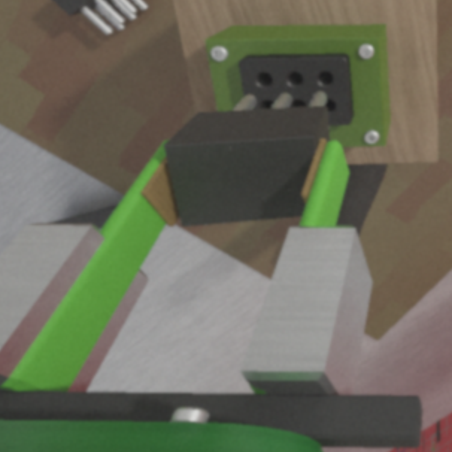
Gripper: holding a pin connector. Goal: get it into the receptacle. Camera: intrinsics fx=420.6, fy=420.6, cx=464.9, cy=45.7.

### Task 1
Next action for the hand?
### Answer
Tilt the pin connector's back end 4 deg left, pivoting on its leading end. Shift the pin connector 3 mm left. Then guide it straight in.

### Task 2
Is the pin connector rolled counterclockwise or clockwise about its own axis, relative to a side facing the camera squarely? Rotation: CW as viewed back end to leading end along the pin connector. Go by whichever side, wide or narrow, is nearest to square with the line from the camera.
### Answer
Counterclockwise

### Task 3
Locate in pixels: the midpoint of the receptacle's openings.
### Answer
[296, 93]

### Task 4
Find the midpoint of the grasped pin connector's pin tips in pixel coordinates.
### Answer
[287, 114]

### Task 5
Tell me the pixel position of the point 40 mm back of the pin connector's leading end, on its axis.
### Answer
[249, 179]

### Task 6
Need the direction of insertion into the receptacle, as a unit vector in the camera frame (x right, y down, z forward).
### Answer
[-0.07, -0.29, 0.96]

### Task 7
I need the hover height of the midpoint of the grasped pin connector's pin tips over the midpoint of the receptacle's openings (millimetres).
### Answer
19 mm

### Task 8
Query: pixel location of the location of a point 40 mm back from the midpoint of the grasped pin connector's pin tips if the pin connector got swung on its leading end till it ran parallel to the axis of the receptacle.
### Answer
[237, 179]

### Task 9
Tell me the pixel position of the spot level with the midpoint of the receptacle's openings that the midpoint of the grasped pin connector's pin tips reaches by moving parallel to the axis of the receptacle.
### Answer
[303, 93]
